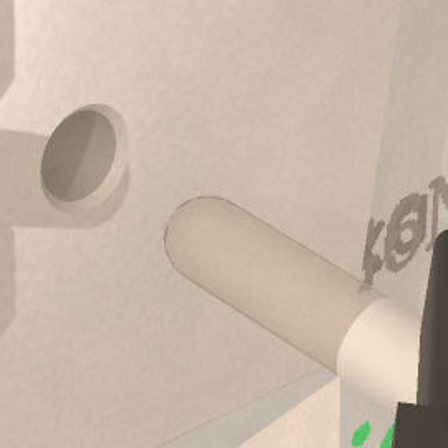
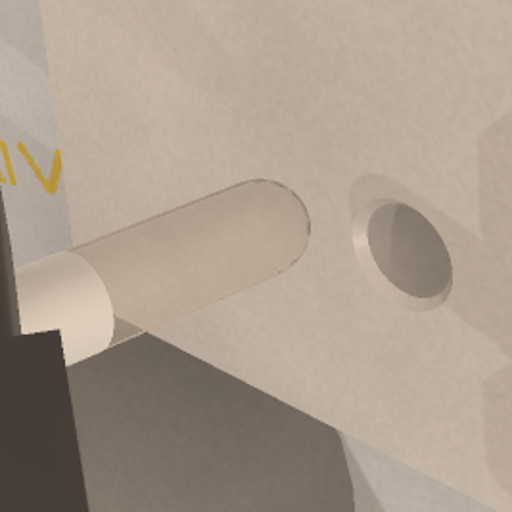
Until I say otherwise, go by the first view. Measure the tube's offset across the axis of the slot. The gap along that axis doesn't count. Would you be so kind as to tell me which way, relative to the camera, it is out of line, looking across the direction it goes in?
Away from the camera
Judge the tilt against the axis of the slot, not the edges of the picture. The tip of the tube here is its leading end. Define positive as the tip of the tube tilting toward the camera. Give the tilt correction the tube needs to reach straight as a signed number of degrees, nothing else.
-5
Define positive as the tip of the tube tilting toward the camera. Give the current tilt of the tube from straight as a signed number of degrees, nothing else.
5
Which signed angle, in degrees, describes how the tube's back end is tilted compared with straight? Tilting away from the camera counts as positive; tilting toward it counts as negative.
+5°
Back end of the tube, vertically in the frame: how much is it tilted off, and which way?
5°, down
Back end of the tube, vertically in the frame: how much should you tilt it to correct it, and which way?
5°, up
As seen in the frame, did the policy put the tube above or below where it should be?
Below
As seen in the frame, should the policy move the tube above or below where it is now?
Above
